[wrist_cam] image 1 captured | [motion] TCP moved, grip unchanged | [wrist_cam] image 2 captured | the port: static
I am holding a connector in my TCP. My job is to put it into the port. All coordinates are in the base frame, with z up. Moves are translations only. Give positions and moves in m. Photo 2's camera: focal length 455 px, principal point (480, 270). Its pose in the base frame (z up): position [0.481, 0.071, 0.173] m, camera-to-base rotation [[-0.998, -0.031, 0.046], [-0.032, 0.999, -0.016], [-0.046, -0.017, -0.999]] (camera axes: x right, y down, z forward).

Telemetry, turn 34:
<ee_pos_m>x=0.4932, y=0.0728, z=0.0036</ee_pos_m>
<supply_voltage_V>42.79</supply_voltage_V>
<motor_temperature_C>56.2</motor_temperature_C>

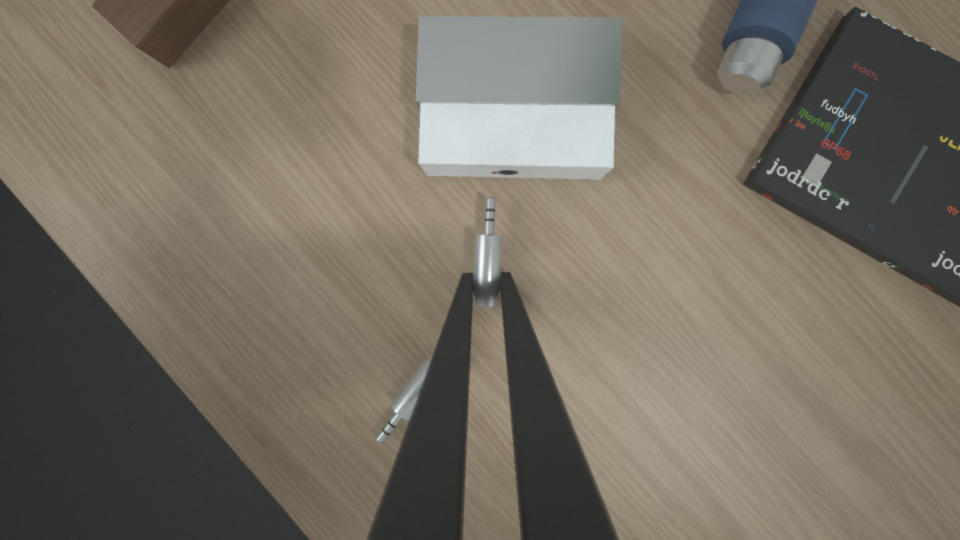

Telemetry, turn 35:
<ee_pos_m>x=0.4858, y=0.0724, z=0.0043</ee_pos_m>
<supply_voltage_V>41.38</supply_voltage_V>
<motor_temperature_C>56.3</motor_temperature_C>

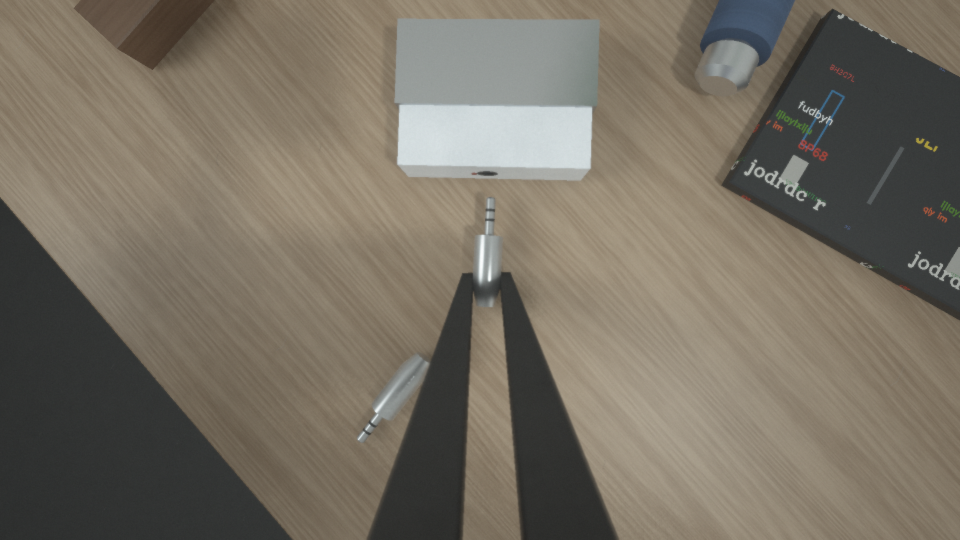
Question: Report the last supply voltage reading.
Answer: 41.38 V
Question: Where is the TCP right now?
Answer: x=0.4858, y=0.0724, z=0.0043
